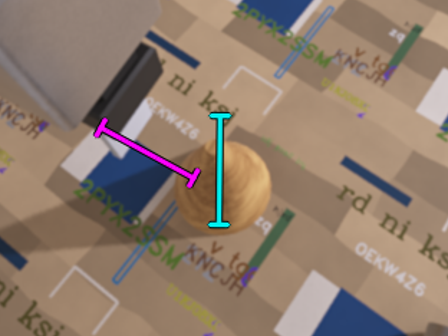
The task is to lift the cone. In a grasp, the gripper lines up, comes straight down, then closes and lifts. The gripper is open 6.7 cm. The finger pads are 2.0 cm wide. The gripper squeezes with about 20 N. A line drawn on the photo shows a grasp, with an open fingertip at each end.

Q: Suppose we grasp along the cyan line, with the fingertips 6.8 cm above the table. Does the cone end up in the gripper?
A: Yes
